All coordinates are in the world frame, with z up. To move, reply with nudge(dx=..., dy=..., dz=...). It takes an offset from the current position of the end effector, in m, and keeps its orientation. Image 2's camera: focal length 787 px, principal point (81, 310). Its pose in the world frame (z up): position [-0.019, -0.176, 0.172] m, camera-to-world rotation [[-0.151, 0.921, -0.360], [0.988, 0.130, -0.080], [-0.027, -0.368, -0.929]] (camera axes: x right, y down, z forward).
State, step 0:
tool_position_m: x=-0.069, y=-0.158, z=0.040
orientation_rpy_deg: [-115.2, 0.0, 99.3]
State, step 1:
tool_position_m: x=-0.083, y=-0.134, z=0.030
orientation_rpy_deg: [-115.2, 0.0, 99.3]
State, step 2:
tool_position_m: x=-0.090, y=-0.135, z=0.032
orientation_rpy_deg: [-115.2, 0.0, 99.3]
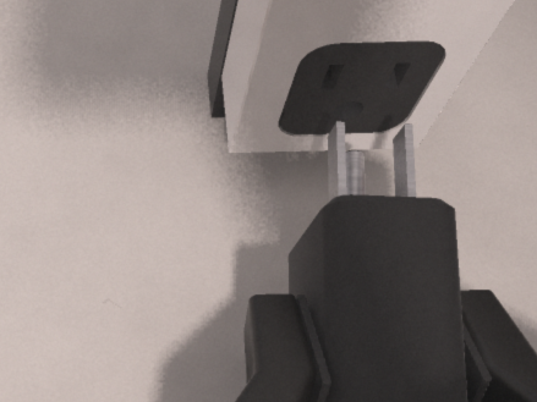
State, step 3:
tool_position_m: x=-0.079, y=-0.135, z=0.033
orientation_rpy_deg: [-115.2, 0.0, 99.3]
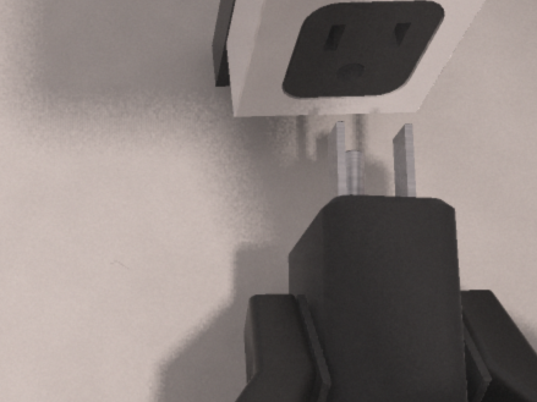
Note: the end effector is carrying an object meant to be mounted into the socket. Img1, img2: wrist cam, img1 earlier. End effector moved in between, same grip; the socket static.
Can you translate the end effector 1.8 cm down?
nudge(dx=0.000, dy=0.000, dz=-0.018)
